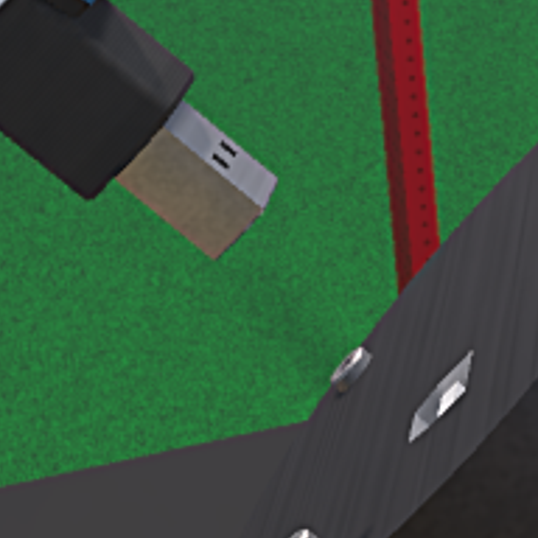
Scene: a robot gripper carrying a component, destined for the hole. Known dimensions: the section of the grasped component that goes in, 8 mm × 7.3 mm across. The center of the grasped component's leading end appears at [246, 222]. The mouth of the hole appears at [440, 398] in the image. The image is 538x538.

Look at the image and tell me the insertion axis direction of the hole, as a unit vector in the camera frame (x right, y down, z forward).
[0.73, 0.65, 0.19]
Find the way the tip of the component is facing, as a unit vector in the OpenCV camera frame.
[0.73, 0.65, 0.19]
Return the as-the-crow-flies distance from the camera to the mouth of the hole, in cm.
21.6 cm
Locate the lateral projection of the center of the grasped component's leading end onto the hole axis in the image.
[239, 233]
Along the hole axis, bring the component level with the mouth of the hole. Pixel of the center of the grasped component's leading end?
[446, 386]
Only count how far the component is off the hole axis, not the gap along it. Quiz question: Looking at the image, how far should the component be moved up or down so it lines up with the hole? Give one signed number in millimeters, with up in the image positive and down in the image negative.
-1.2 mm
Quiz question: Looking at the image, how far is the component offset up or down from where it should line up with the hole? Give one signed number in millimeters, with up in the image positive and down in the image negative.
+1.2 mm
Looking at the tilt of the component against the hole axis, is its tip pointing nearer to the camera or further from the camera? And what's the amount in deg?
0.0°
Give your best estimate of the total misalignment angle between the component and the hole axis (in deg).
0.0
